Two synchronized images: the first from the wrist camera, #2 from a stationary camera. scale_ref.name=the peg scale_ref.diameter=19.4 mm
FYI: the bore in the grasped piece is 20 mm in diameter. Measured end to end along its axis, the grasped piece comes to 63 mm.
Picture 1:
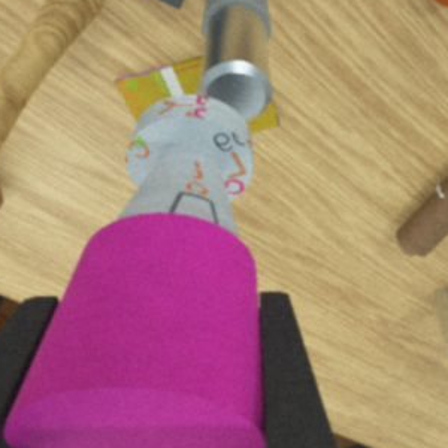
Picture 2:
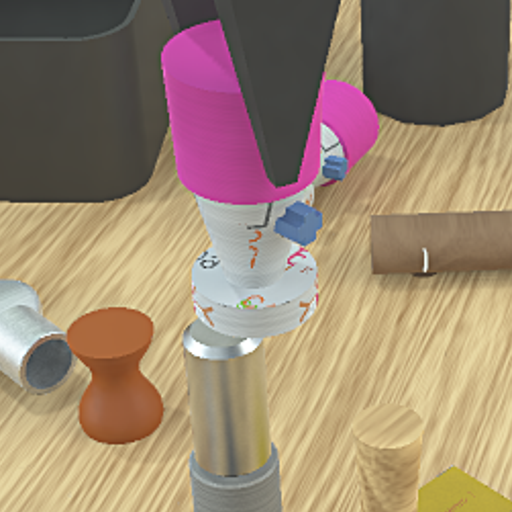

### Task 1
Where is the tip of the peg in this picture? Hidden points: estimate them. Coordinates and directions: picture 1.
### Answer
(235, 97)

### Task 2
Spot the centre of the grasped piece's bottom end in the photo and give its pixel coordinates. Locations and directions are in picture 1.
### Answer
(194, 143)

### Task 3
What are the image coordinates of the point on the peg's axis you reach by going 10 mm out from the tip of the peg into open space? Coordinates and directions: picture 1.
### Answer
(234, 121)

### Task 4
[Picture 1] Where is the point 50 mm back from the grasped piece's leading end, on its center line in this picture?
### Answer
(156, 349)

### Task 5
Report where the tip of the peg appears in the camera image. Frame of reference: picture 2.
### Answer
(222, 328)

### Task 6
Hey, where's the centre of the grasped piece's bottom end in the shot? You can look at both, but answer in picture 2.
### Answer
(255, 301)

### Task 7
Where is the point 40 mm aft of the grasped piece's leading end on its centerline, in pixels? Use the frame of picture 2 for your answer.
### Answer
(247, 150)

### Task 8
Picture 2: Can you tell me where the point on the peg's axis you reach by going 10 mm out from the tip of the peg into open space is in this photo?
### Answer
(219, 293)

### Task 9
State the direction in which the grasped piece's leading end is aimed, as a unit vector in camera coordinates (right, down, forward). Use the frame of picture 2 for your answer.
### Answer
[0.01, 0.80, 0.59]

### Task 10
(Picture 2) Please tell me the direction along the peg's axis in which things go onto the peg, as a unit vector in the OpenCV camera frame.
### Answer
[0.03, 0.82, 0.57]

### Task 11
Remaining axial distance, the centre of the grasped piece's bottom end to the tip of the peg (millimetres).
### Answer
12.1 mm

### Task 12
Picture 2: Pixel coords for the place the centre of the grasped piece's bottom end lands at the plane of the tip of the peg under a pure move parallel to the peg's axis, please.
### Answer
(258, 343)

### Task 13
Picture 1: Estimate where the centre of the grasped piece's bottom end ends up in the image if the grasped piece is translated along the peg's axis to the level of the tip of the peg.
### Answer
(197, 114)

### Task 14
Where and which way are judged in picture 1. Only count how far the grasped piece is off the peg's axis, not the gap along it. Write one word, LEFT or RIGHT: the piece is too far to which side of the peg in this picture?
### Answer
LEFT

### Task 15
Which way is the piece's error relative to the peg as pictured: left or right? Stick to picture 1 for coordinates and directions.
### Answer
Left

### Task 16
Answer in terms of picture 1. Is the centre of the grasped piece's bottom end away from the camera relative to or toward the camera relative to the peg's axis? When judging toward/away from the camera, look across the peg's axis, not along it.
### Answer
away

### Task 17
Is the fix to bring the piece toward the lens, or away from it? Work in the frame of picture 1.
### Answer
Toward the lens, 6.0 mm.
